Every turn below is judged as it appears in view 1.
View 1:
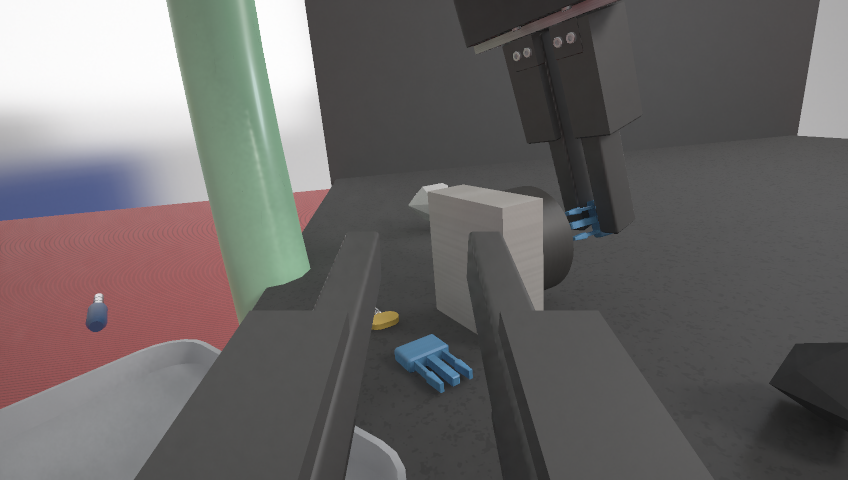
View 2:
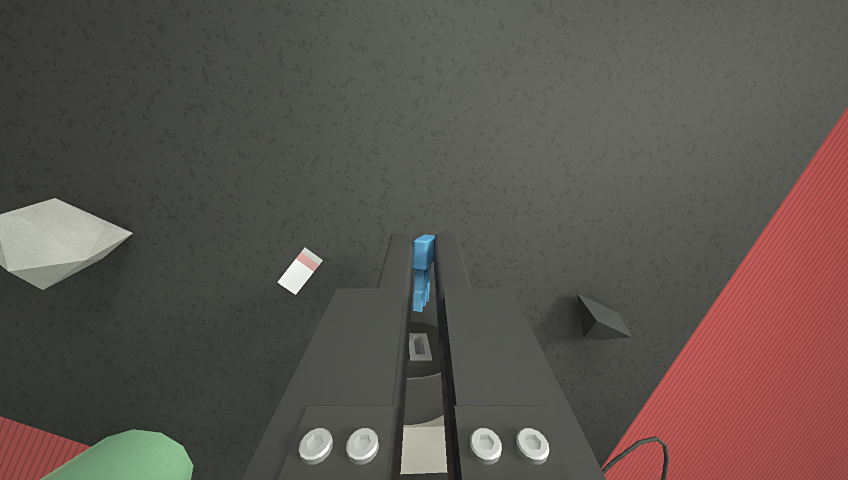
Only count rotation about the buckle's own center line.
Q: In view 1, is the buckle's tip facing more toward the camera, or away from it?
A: toward

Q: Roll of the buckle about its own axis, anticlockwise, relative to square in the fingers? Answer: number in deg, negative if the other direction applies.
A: 13.0
